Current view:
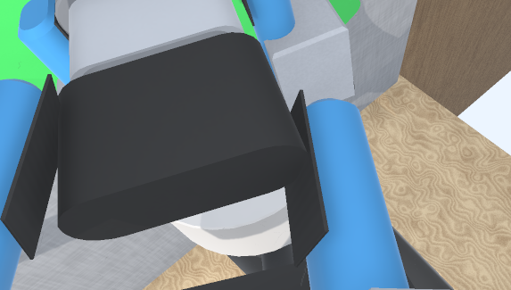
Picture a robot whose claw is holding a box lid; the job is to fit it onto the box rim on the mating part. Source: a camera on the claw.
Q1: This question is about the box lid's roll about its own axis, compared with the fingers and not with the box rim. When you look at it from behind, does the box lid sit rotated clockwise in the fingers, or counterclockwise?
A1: counterclockwise
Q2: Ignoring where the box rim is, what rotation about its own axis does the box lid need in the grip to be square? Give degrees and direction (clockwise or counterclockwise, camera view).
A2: 17° clockwise
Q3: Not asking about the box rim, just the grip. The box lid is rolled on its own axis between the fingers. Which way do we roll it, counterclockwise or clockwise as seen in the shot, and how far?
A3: Clockwise, 17°
